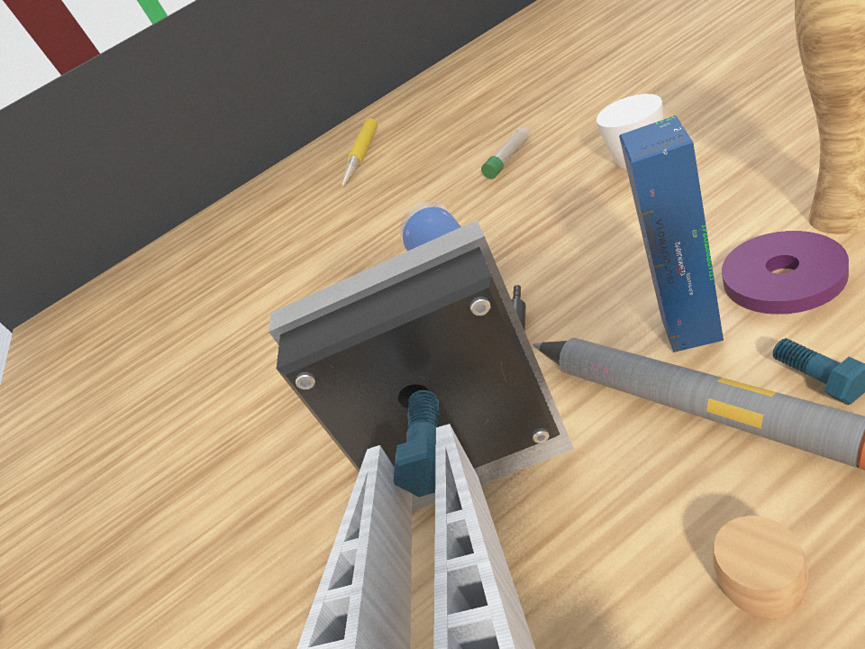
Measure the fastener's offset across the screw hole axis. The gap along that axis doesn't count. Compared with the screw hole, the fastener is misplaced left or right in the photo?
Right

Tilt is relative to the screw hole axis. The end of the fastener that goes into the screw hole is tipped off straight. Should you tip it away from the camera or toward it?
toward

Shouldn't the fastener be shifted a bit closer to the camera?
No

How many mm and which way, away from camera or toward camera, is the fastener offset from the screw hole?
5.8 mm toward the camera.

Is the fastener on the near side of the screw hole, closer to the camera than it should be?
Yes

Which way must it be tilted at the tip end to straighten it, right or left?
left

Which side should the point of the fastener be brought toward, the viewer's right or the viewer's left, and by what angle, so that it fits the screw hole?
The viewer's left, 7°

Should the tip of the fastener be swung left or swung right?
It should be swung left.
